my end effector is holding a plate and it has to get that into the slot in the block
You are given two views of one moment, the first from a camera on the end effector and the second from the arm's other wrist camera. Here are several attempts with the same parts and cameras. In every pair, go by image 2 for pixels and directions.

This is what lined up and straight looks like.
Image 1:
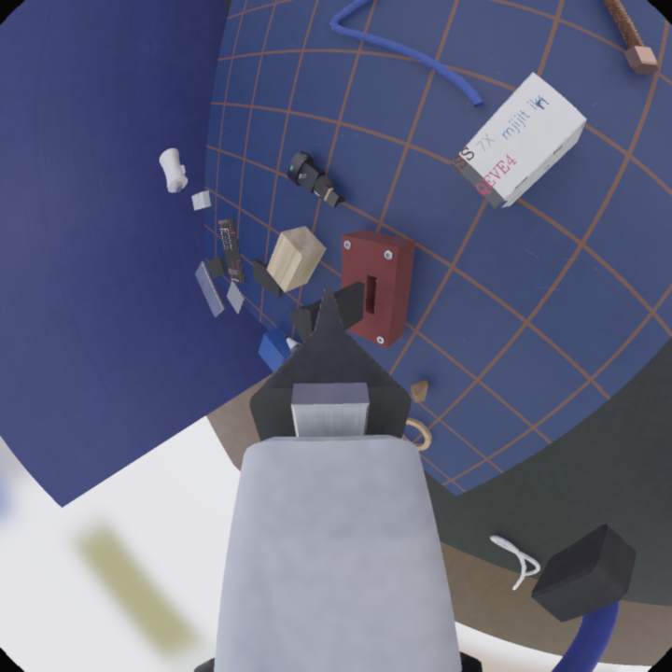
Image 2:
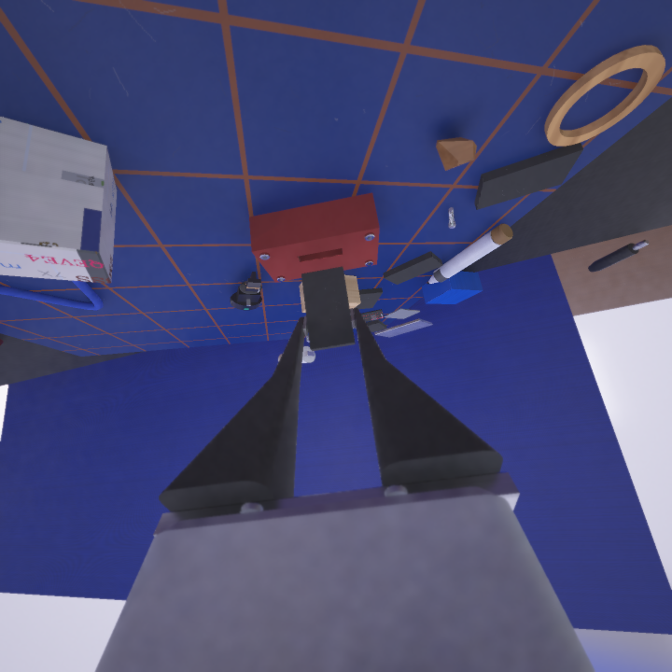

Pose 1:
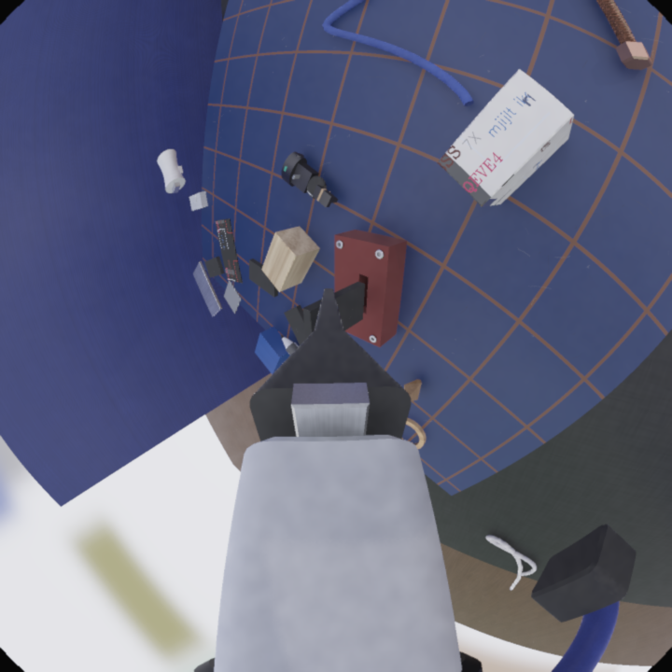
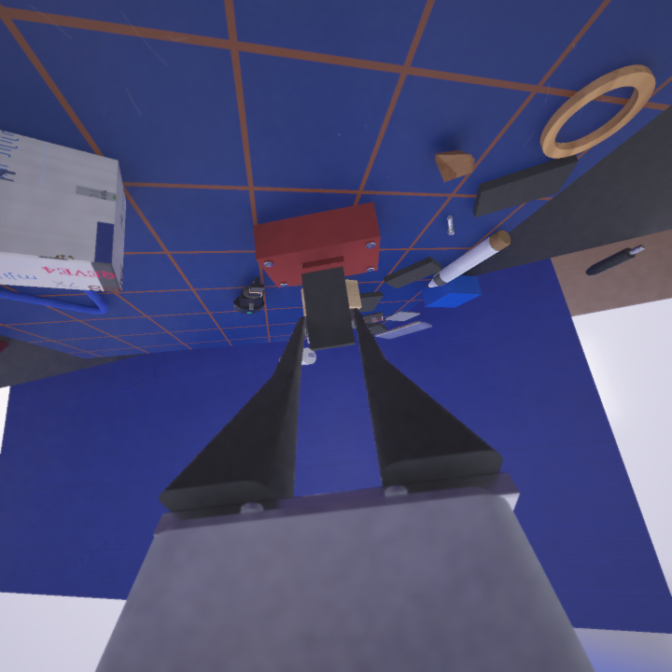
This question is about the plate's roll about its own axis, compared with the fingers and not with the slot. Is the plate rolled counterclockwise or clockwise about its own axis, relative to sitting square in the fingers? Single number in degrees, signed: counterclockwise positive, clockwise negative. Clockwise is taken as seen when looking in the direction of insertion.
0

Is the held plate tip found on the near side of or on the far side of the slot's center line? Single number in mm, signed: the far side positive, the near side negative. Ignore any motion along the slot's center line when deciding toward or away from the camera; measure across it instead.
-4.9

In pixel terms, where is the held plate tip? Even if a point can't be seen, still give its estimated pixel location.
(322, 271)

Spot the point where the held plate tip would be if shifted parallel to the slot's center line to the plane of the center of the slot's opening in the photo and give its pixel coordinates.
(320, 258)

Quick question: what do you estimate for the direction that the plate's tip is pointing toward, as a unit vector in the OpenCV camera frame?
[-0.14, -0.96, 0.24]

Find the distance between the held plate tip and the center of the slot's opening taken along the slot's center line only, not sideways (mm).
8.8 mm

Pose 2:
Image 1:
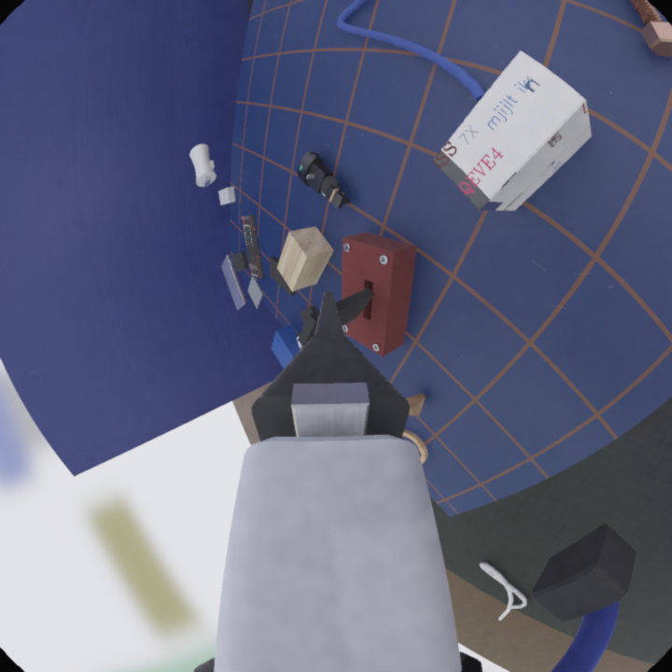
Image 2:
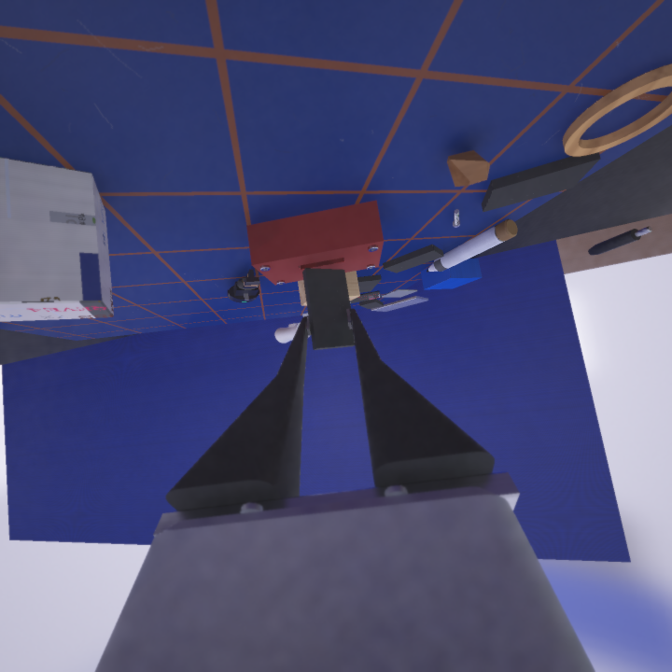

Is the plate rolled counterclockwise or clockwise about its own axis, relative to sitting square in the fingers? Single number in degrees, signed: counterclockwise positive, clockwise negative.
-30

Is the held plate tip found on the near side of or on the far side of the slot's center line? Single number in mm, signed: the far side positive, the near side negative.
-0.1

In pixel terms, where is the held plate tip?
(323, 270)

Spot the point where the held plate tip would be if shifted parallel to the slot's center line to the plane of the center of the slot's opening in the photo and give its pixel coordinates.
(322, 263)

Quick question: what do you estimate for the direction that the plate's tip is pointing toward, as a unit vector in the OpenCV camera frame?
[-0.15, -0.98, 0.16]

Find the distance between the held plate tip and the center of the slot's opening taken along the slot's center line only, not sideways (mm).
4.2 mm

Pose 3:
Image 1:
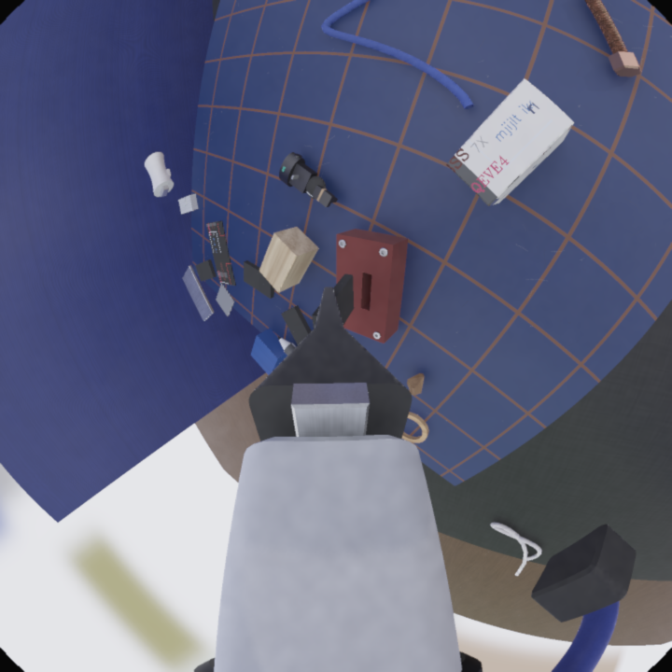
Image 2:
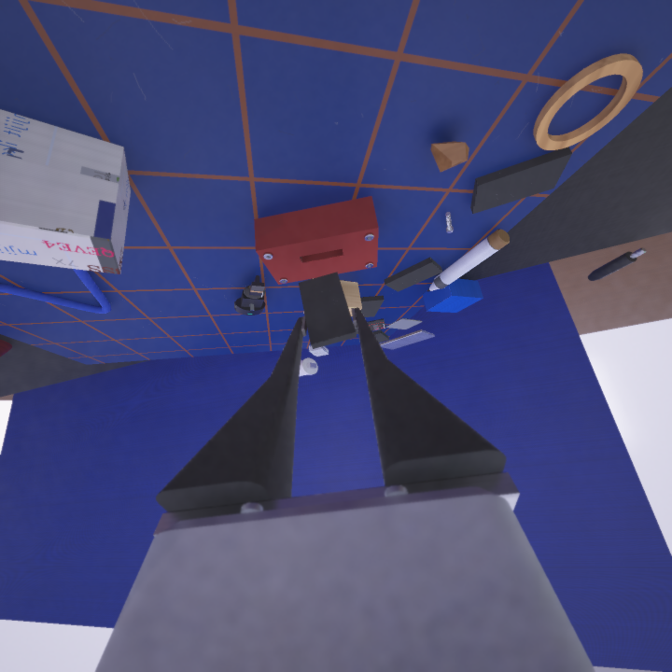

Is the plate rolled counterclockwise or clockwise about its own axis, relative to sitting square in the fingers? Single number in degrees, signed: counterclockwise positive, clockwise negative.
1

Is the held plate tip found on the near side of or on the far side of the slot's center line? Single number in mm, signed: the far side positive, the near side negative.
4.4

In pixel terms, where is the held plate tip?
(318, 279)

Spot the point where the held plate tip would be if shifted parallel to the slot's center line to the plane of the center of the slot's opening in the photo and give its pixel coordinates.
(316, 261)

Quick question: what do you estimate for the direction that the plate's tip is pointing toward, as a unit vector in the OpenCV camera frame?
[-0.21, -0.82, 0.54]

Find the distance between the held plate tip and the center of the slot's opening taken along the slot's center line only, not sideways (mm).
13.7 mm
